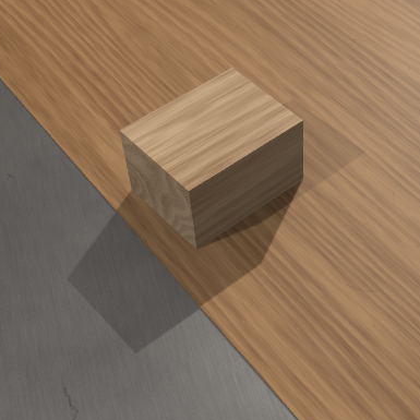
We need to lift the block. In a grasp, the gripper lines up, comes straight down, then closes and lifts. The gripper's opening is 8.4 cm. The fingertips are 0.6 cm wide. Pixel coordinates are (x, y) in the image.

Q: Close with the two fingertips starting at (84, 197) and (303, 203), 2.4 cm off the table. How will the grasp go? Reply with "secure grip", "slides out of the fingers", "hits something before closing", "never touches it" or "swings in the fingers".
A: slides out of the fingers
